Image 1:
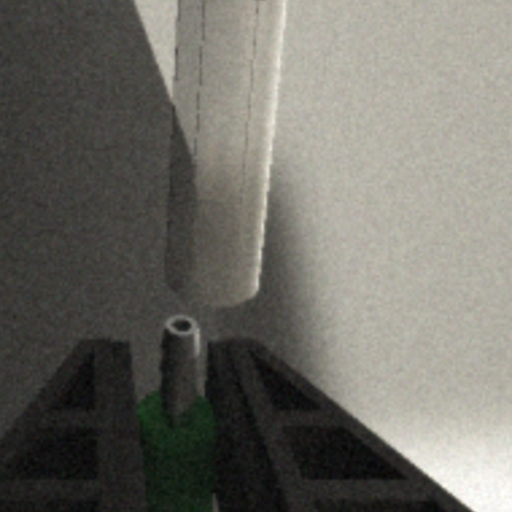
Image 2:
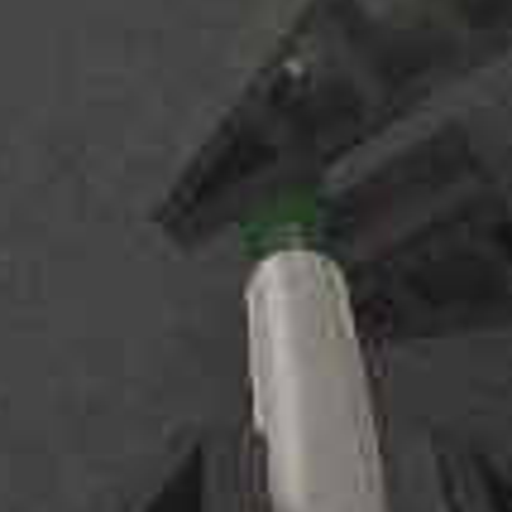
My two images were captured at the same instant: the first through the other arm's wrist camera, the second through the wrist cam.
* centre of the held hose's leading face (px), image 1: (211, 281)
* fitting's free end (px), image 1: (181, 325)
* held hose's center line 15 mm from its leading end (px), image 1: (220, 150)
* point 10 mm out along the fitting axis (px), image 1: (186, 246)
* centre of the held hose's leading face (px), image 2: (296, 292)
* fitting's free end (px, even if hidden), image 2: (291, 285)
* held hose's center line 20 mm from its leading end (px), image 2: (312, 416)
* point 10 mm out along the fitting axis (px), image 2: (298, 338)
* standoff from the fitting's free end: 7 mm
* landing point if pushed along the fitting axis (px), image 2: (292, 257)
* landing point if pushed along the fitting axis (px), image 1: (207, 336)
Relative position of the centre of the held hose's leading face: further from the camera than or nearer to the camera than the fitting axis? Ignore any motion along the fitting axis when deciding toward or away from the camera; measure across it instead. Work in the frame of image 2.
nearer
